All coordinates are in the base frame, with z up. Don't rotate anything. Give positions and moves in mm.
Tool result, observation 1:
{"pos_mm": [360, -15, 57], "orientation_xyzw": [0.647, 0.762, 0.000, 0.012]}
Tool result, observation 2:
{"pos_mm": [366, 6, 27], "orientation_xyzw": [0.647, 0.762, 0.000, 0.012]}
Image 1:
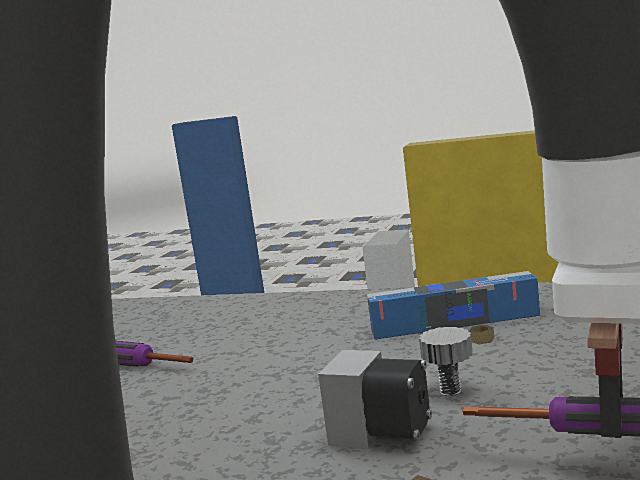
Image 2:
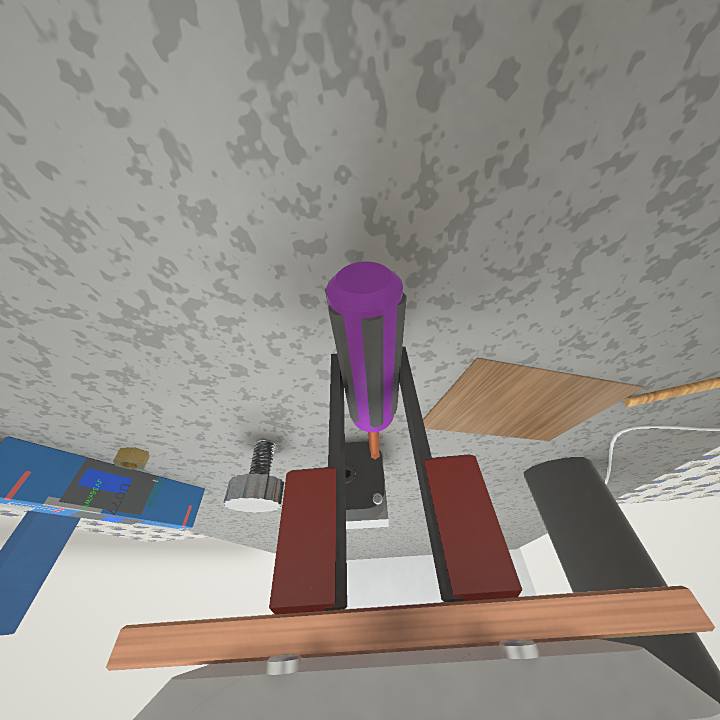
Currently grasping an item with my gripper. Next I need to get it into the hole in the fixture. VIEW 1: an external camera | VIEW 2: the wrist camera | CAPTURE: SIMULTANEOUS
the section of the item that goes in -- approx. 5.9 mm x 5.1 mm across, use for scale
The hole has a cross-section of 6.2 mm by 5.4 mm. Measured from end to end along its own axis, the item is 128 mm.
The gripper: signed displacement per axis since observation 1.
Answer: [6, 21, -30]
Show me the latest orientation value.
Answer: [0.647, 0.762, 0.000, 0.012]
